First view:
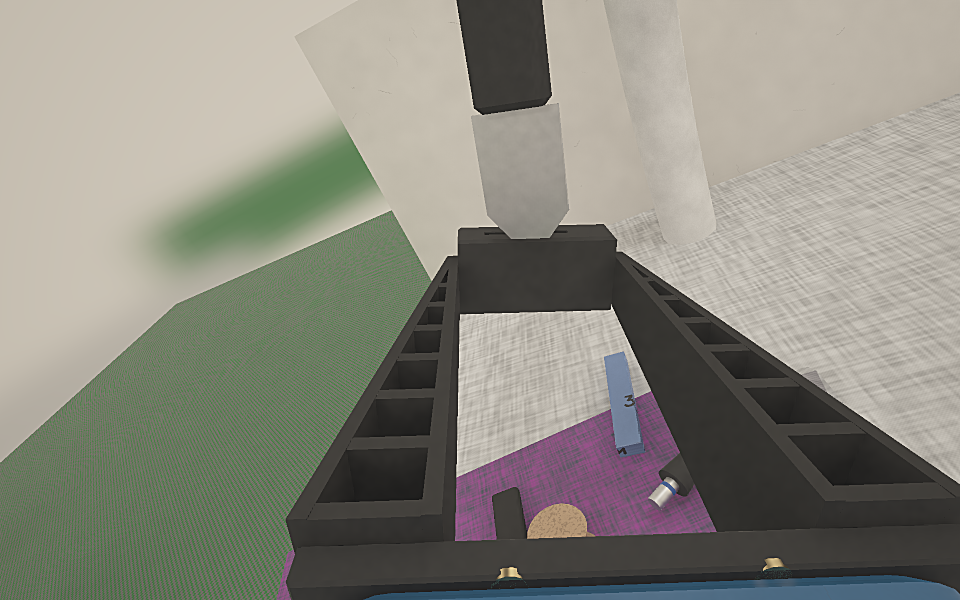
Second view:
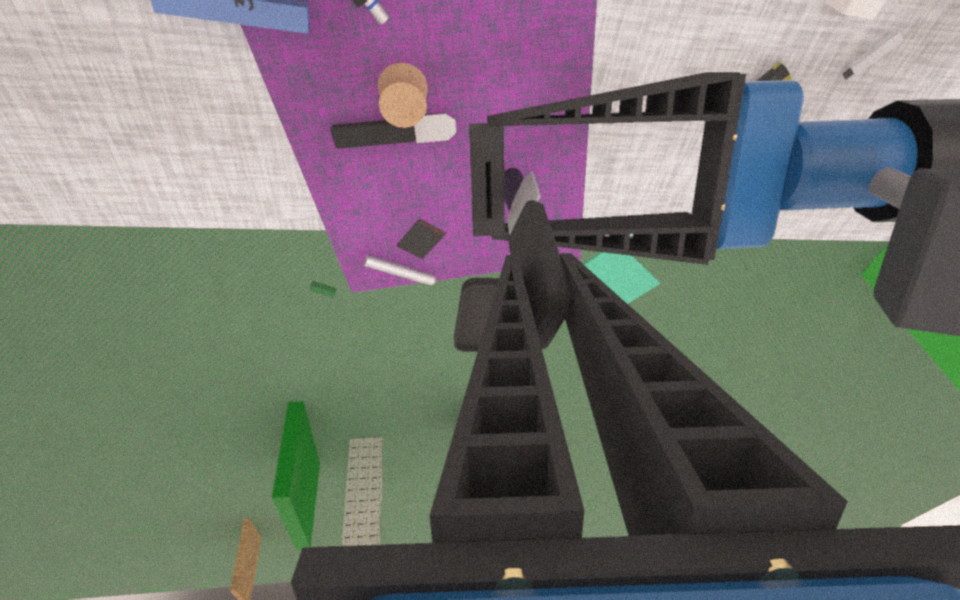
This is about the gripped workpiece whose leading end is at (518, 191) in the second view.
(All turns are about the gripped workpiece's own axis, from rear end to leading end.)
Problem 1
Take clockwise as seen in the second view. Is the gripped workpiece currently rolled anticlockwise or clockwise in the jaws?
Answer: clockwise
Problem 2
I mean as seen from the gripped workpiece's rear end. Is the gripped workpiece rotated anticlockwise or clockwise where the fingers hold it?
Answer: clockwise
